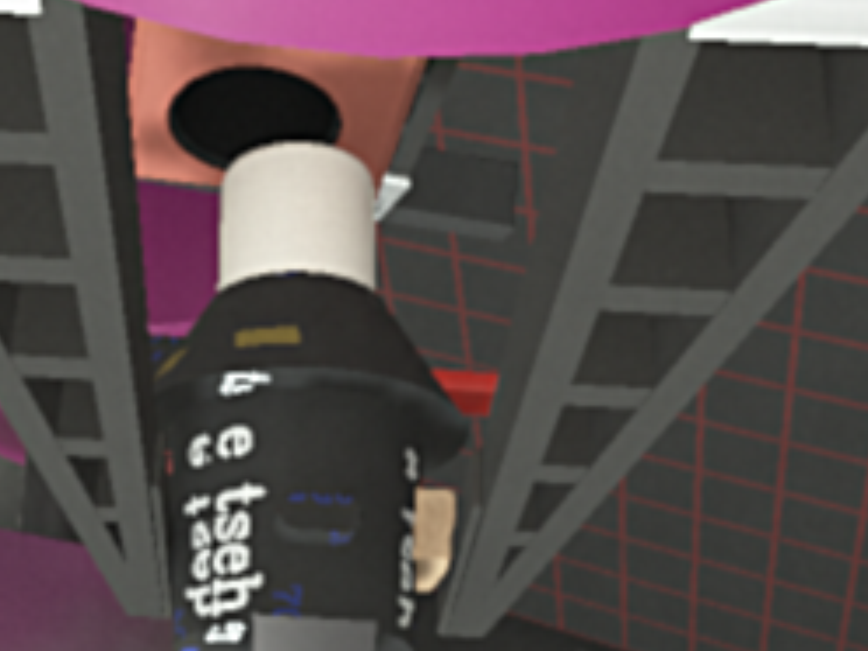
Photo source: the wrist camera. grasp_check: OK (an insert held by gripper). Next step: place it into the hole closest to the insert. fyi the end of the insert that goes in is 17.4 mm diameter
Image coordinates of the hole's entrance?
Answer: (254, 123)
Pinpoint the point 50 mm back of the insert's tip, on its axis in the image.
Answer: (293, 599)
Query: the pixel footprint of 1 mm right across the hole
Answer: 8.8
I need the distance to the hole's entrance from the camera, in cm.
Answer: 19.6 cm
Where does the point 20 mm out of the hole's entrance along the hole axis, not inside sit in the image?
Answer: (243, 271)
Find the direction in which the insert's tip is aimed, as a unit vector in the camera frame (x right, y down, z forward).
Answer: [0.03, -0.94, 0.35]
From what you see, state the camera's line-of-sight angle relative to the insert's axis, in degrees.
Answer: 60°
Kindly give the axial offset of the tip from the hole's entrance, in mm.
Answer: 3.7 mm
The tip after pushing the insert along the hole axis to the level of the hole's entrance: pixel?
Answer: (299, 155)
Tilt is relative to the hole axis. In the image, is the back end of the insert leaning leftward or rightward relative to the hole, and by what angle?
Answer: Rightward, 3°
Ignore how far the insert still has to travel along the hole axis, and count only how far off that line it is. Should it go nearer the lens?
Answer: Yes
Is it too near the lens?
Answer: No
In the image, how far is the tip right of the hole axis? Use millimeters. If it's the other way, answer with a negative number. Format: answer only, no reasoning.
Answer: 5.4
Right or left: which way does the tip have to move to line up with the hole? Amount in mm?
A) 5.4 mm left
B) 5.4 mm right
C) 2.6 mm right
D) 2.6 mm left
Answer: A
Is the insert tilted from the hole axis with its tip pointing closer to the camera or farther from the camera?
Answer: closer
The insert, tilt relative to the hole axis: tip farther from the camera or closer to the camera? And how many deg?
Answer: closer, 6°
